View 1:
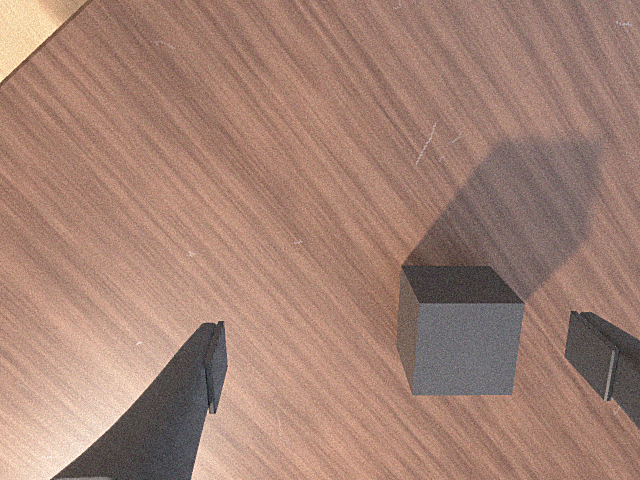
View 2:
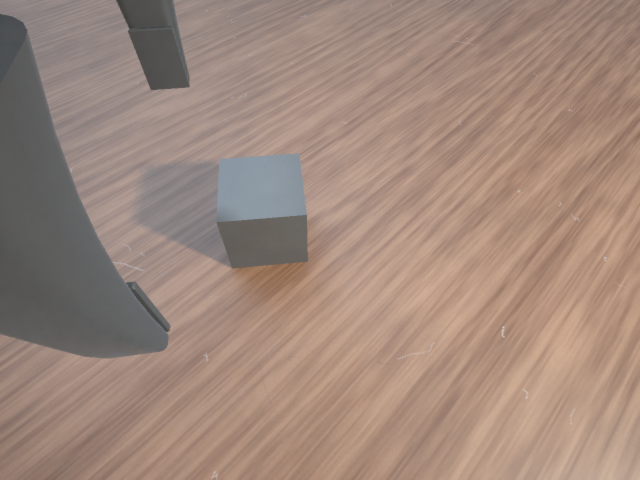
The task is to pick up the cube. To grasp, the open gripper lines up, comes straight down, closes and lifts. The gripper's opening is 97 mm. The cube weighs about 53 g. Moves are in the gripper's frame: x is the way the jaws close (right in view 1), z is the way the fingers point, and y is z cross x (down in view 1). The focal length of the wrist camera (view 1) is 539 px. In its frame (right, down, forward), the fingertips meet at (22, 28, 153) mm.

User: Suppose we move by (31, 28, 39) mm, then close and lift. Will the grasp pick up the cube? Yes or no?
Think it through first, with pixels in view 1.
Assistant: Open fingertips: (331, 356) and (592, 348)
Their height above the table: 42 mm
Way in: clear.
Between the pads: nothing. They close 3 mm short of it.
Answer: No

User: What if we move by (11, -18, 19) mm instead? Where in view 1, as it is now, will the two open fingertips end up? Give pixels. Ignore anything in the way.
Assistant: (268, 259) and (582, 251)

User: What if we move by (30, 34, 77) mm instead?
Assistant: (325, 323) and (544, 317)
